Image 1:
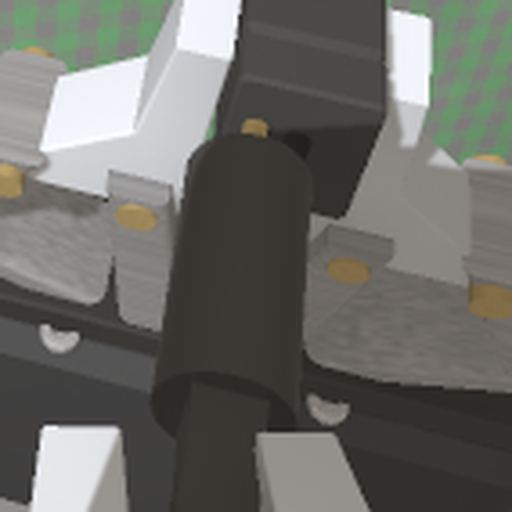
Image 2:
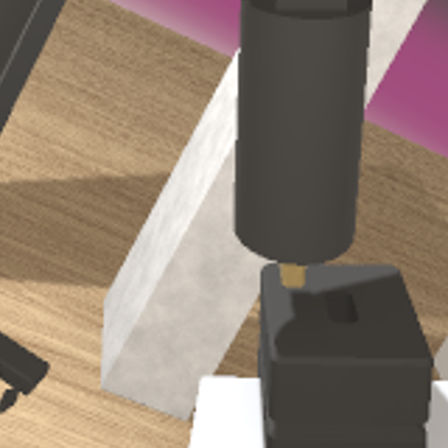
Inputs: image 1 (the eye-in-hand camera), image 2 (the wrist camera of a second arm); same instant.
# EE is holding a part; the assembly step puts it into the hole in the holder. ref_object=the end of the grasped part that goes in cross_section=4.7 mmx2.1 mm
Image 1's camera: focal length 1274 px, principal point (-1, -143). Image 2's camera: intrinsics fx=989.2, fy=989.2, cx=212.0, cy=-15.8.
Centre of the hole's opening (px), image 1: (293, 152)
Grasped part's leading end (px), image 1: (252, 135)
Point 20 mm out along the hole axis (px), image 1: (282, 345)
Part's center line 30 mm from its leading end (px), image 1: (216, 470)
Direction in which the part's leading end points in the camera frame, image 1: [0.23, -0.63, 0.74]
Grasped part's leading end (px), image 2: (291, 272)
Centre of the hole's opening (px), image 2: (340, 306)
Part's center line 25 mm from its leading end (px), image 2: (305, 5)
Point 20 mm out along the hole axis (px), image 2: (353, 87)
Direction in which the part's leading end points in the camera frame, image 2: [-0.02, 0.95, 0.30]
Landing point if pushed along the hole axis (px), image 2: (290, 289)
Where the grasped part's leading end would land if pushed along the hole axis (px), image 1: (253, 121)

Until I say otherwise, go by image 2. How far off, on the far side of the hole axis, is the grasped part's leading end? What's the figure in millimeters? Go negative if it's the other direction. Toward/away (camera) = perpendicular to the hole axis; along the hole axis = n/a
2

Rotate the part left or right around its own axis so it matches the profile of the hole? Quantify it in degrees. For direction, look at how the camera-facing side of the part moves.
Left, 1 degree

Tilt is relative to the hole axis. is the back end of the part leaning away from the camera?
no

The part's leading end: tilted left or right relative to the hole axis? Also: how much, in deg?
Left, 1 degree
